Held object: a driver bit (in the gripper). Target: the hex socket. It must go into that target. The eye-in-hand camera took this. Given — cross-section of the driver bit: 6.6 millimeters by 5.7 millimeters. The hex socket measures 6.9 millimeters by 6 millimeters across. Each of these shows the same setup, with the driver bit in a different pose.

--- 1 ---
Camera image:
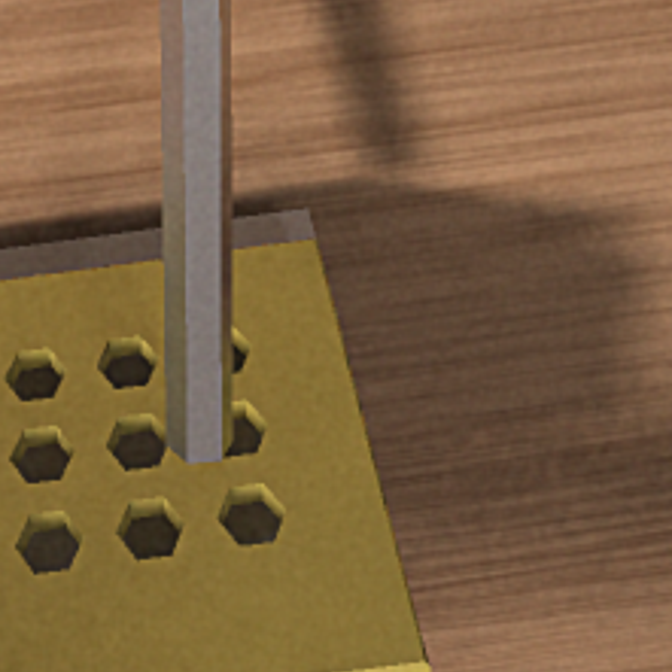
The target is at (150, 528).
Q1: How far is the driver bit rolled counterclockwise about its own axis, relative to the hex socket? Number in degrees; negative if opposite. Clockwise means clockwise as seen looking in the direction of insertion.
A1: 2

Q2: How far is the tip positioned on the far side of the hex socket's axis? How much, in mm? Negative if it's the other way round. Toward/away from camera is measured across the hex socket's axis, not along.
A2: 3.2
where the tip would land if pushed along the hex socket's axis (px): (203, 492)
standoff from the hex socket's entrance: 8.6 mm

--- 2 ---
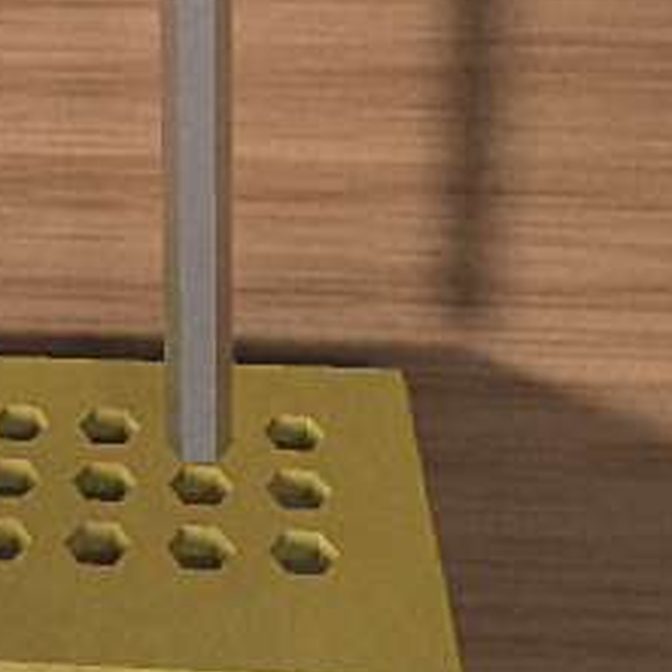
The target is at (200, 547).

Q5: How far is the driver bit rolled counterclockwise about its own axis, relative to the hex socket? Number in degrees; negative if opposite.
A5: 0

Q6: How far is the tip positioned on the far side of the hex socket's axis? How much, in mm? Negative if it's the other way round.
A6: 0.0
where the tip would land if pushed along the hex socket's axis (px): (200, 547)
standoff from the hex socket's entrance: 11.5 mm

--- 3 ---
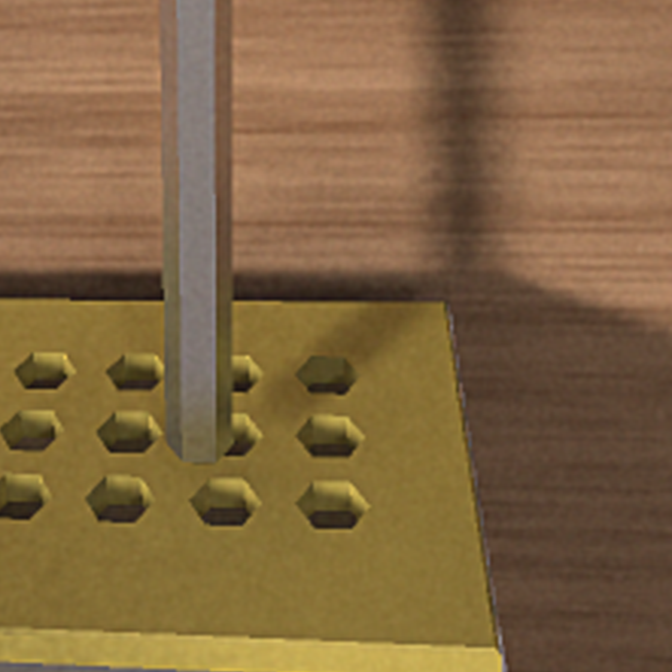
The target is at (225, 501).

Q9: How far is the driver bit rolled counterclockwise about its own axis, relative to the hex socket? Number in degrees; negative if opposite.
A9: 3

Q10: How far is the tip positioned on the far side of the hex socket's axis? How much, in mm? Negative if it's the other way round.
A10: 3.9
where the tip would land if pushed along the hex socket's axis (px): (201, 473)
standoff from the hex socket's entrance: 3.2 mm

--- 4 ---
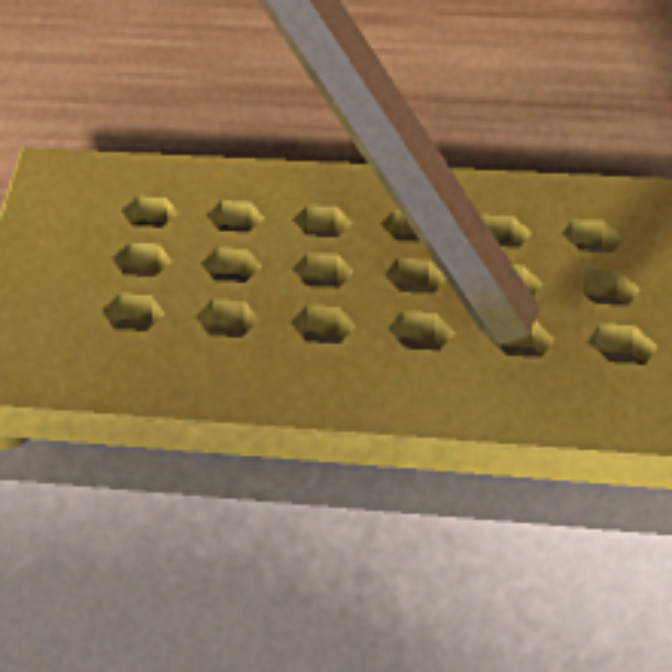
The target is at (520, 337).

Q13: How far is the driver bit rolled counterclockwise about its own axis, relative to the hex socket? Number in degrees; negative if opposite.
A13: 1

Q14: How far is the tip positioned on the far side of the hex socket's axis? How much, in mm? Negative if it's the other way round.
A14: -3.9
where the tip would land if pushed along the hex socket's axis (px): (509, 359)
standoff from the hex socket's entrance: 4.8 mm
